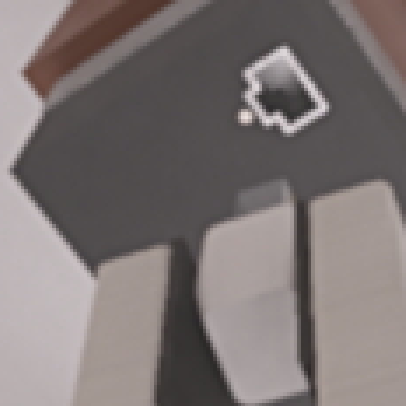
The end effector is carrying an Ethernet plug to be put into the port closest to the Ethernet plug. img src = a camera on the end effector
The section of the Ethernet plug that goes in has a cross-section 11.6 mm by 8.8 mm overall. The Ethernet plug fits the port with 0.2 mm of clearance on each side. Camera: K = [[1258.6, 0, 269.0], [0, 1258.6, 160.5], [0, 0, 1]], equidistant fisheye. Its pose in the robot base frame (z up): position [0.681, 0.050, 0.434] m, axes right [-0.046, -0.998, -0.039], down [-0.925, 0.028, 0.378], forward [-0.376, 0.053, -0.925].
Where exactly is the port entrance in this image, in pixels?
x=286, y=90

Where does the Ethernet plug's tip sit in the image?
x=275, y=222

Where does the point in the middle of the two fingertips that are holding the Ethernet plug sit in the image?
x=269, y=292

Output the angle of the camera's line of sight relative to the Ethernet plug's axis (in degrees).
23

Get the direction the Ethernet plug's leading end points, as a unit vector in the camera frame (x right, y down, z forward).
[0.03, -0.34, 0.94]

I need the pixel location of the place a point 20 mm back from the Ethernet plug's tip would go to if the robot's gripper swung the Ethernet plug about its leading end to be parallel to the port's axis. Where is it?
x=270, y=292

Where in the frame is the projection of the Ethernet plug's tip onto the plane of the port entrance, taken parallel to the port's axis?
x=286, y=90

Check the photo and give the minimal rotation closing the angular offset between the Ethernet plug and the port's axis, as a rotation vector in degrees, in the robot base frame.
[0, -2, 0]

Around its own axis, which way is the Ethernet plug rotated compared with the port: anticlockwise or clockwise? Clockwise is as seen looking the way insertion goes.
clockwise

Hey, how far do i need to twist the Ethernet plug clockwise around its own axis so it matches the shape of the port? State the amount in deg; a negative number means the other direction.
-15

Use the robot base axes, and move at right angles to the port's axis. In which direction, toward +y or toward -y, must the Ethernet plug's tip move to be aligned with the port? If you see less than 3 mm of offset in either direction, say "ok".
ok

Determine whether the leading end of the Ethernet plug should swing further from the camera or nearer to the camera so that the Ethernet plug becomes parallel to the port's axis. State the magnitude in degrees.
2° nearer

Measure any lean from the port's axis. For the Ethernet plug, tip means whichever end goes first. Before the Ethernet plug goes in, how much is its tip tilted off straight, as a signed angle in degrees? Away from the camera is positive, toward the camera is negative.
+2°

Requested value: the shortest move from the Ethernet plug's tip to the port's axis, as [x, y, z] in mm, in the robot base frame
[0.0, 0.0, 0.0]
